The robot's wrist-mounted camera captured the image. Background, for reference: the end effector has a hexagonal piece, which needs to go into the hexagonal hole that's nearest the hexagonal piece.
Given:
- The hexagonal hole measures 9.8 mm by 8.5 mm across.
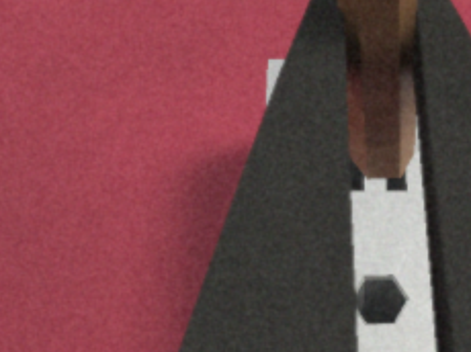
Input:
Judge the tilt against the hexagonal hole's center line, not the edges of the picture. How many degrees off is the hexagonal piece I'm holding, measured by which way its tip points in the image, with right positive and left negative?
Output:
3.3°
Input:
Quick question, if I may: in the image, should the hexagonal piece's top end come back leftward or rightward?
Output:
It should come back 3.3° rightward.
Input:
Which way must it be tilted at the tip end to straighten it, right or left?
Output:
left
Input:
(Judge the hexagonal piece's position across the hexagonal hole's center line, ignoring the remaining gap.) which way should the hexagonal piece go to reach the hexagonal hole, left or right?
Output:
right
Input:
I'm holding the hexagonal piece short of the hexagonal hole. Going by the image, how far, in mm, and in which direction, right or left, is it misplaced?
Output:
1.2 mm, left
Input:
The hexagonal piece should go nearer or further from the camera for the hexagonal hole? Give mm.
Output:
Nearer, 1.3 mm.
